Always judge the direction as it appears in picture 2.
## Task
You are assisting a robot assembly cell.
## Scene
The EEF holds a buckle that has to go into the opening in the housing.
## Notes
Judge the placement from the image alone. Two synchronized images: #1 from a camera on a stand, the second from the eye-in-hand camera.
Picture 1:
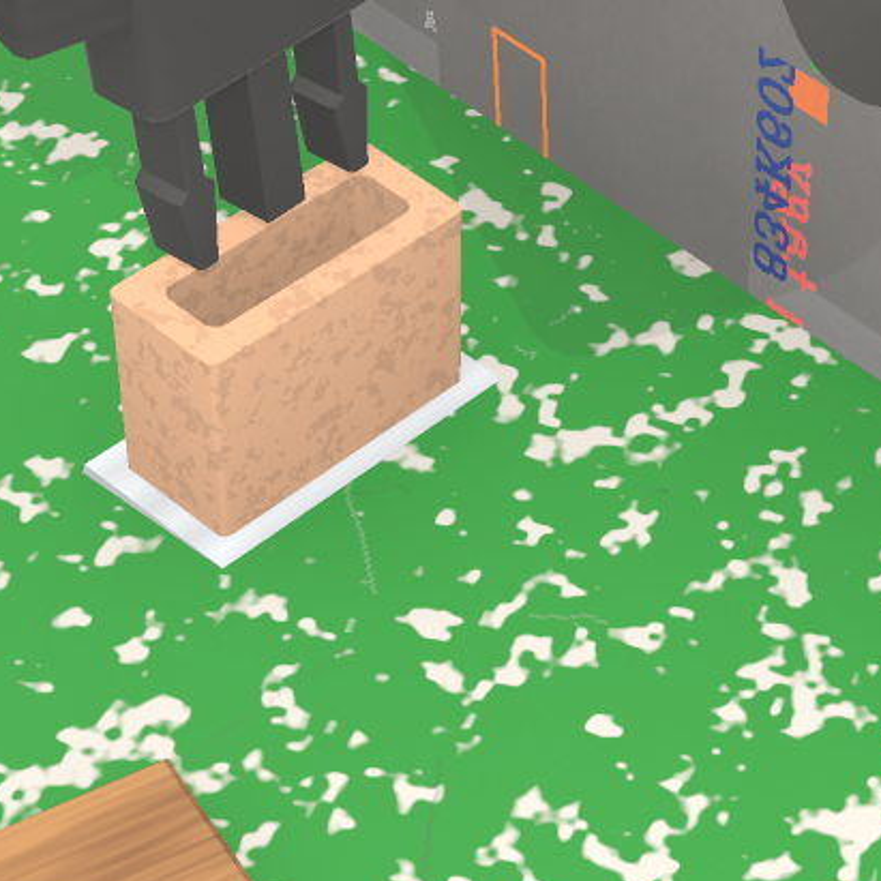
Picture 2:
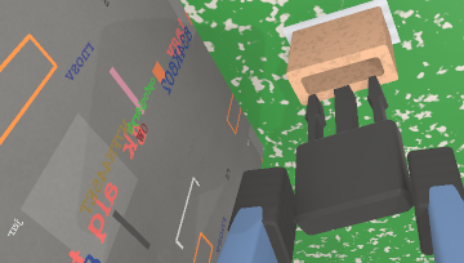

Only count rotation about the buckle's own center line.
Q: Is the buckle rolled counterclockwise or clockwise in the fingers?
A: counterclockwise
